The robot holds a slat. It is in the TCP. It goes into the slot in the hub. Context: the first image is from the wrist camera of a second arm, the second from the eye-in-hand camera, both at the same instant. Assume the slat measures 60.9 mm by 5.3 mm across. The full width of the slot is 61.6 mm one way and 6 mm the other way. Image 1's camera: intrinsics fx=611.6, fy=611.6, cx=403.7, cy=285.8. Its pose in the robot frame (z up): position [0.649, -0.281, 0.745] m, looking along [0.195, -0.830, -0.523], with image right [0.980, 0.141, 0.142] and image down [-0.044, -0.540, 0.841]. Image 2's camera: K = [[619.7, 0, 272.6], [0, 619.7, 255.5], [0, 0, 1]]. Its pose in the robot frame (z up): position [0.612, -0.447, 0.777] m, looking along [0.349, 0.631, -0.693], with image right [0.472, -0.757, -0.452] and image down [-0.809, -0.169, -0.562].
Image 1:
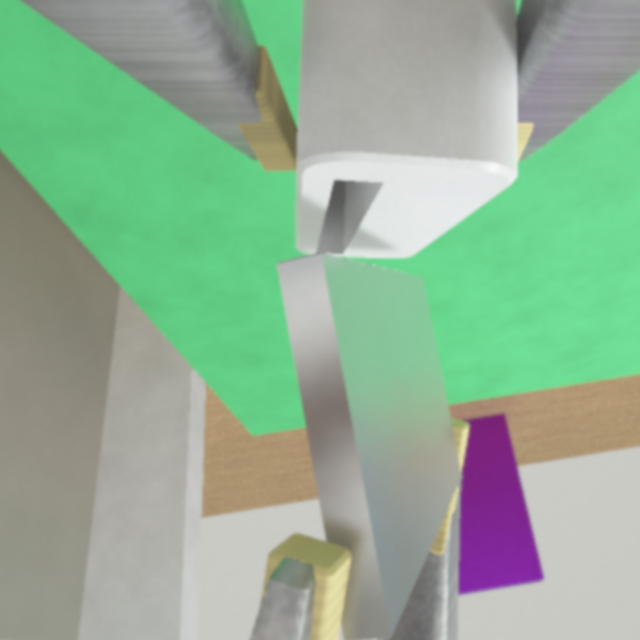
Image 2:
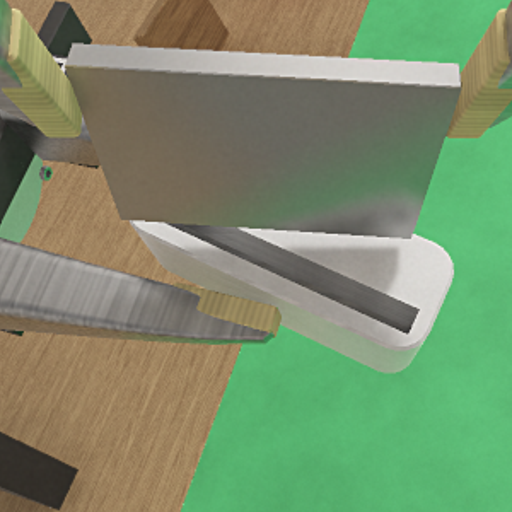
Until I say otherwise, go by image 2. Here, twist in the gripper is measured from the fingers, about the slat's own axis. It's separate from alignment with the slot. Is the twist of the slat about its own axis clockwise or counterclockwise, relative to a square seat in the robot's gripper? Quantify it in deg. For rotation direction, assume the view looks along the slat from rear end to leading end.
Clockwise, 4°

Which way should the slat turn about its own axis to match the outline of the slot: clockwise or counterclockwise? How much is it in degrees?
Clockwise, 23°

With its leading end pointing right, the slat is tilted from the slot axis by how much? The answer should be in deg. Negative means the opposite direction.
-7

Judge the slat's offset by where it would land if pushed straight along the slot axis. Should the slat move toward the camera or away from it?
toward

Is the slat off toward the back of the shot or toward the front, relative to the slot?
Toward the back

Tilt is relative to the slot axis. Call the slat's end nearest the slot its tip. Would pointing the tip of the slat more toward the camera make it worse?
Yes

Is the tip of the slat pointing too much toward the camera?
Yes

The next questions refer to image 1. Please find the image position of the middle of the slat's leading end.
[371, 271]

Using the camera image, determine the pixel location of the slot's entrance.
[340, 228]

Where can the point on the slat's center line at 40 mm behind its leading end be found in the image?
[419, 524]

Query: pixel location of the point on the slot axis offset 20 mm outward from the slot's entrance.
[336, 347]

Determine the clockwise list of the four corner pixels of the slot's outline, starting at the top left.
[333, 179], [384, 182], [343, 254], [315, 253]

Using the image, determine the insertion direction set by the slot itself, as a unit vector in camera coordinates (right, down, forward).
[0.02, -1.00, 0.09]

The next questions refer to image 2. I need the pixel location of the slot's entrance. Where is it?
[281, 262]

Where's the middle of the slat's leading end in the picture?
[265, 219]

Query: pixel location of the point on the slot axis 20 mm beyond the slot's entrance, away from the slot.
[274, 225]

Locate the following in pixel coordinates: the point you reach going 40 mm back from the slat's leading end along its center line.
[261, 72]

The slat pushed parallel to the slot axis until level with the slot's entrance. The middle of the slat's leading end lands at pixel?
[268, 233]

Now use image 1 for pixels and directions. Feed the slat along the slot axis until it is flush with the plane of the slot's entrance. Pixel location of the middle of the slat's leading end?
[372, 223]

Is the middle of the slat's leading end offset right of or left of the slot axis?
Right

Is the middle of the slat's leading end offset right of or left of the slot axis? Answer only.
Right
